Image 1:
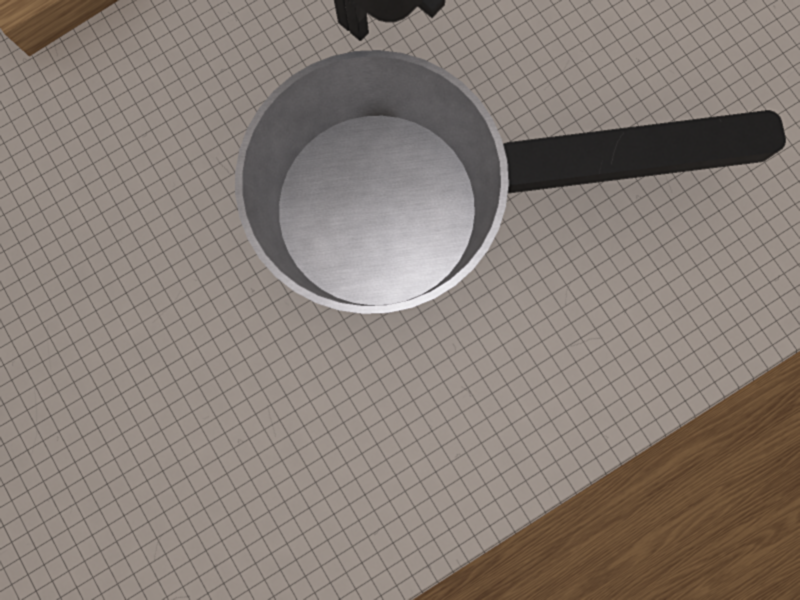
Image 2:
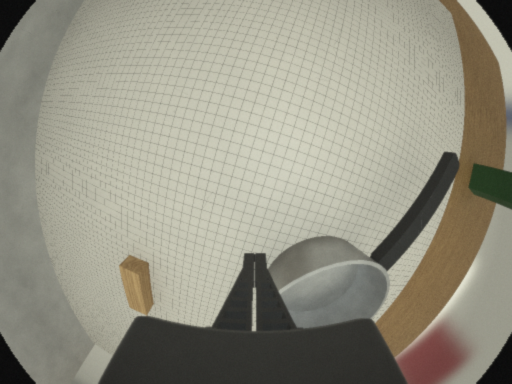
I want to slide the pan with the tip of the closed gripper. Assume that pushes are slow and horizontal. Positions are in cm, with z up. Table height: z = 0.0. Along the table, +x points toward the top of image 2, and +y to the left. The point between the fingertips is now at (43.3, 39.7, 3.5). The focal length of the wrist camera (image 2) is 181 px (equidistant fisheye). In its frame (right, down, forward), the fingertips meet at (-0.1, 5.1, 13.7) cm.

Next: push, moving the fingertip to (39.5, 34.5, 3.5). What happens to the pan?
It slides along with almost no turn.

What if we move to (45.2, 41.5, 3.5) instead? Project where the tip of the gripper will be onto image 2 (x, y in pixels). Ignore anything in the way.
(230, 235)
